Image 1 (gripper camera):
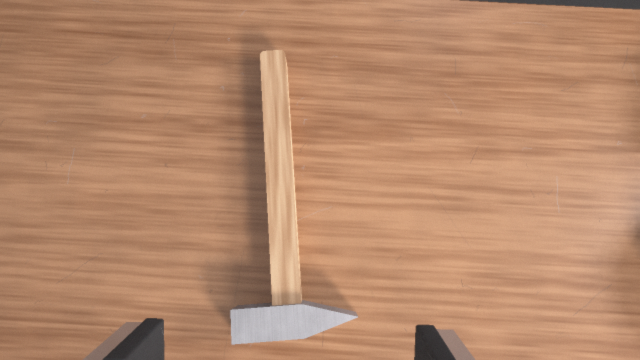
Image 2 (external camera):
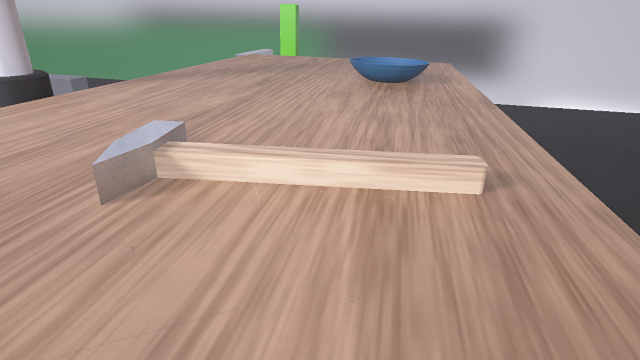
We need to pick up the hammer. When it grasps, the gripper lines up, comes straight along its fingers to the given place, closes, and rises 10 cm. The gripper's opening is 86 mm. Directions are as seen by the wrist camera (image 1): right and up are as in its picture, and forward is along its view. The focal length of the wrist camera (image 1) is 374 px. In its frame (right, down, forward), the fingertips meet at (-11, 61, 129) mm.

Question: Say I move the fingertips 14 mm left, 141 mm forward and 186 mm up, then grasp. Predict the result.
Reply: The fingers miss it, and close on air.

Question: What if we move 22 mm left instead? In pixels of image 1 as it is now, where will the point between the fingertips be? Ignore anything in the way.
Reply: (224, 357)

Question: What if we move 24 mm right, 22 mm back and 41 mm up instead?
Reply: (365, 250)

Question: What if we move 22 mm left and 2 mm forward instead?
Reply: (226, 354)
